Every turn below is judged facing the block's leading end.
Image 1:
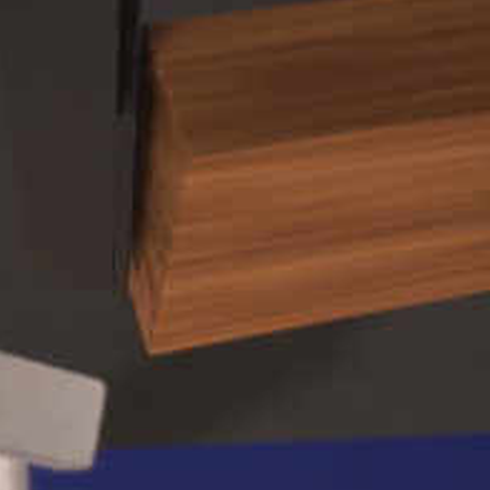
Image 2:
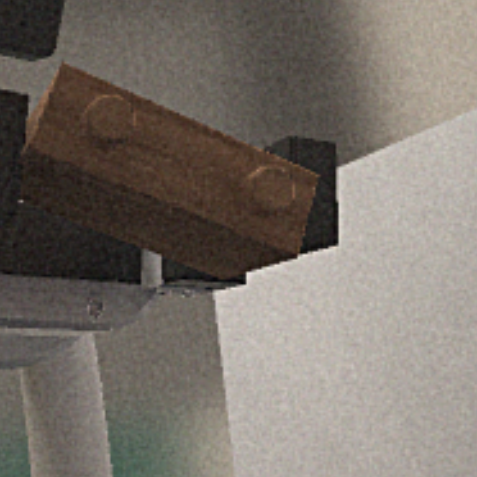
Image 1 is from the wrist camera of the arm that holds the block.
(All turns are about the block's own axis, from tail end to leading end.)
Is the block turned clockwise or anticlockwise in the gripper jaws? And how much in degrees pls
16° clockwise

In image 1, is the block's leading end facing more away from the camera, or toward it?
Away

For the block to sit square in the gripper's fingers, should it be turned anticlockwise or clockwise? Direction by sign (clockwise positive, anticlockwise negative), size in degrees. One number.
-16
